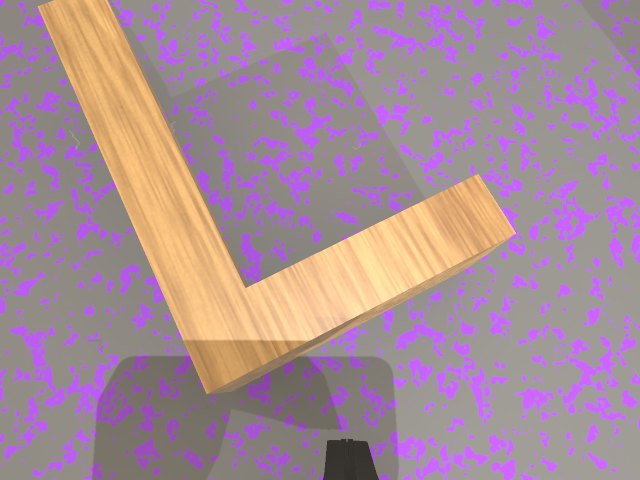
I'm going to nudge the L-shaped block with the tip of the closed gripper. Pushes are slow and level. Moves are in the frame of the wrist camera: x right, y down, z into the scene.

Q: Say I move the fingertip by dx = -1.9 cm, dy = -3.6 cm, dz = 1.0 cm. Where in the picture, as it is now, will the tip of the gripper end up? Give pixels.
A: (270, 294)

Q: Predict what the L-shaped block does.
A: It slides along with almost no turn.
